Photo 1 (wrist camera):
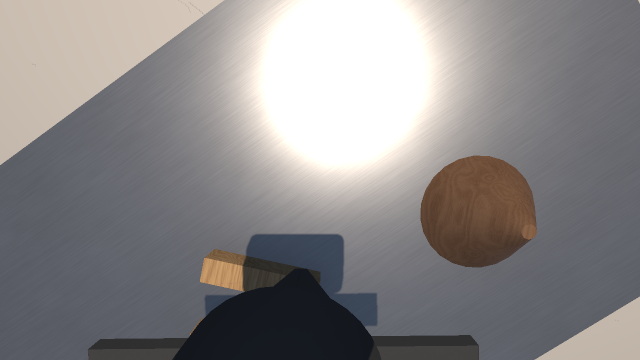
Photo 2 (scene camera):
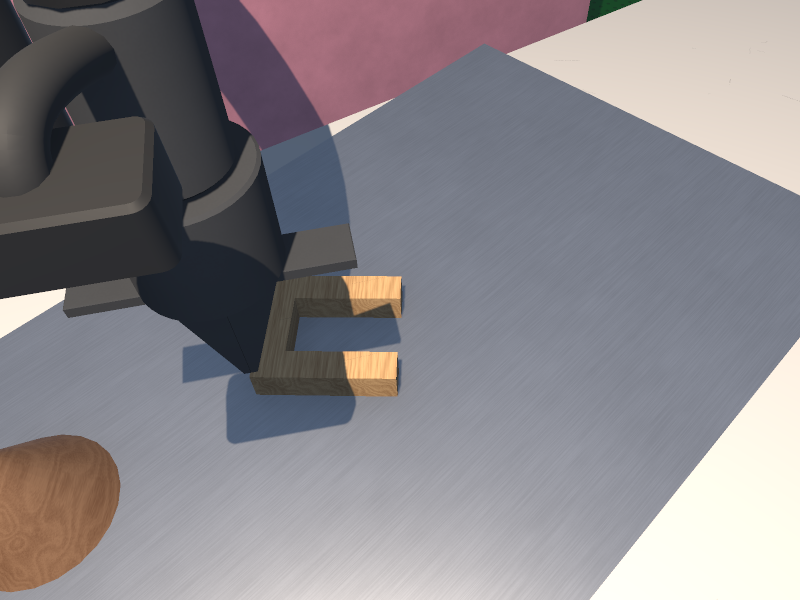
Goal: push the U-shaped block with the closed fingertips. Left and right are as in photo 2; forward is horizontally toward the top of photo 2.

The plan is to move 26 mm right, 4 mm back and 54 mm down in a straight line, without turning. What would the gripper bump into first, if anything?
Nothing
